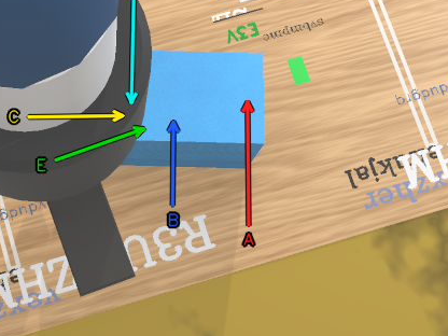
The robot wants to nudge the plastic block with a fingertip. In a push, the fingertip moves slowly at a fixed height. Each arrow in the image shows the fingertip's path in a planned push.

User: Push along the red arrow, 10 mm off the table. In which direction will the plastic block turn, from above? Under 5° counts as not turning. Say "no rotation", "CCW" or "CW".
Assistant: CCW
